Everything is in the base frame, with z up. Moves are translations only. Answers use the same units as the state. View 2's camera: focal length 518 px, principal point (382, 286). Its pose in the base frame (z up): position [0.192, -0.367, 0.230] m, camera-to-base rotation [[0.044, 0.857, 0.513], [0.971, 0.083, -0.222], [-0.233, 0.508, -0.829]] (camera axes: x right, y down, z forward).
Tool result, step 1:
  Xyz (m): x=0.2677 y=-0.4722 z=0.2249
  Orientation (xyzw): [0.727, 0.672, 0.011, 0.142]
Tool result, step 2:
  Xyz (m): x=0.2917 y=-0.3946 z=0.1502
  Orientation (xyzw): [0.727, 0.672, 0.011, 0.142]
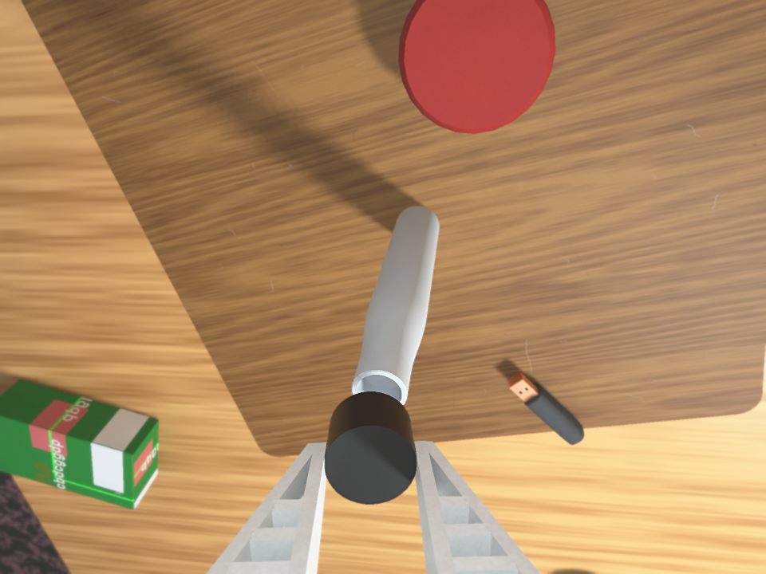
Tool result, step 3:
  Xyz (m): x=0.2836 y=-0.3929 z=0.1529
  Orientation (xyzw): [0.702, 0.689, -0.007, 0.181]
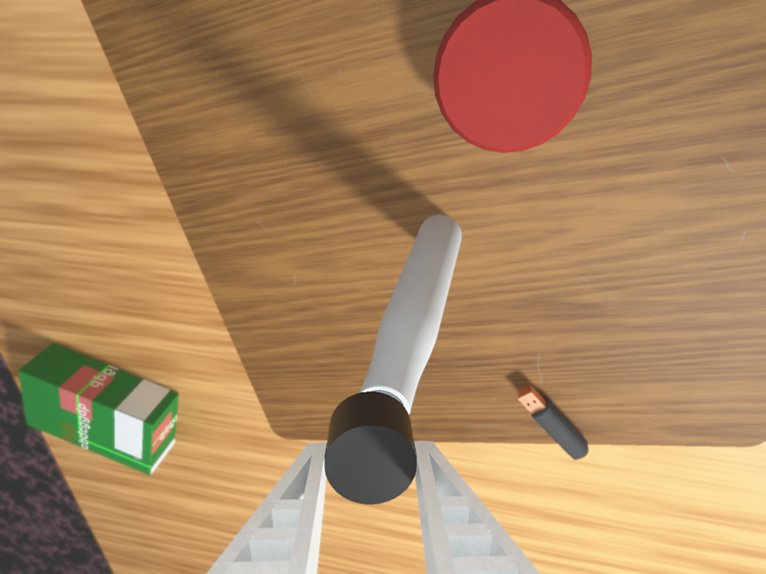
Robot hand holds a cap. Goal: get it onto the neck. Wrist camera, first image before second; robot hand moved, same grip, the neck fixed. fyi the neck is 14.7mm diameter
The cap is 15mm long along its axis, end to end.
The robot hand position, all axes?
x=0.2836 y=-0.3929 z=0.1529

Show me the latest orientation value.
[0.702, 0.689, -0.007, 0.181]

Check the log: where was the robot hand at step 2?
x=0.2917 y=-0.3946 z=0.1502
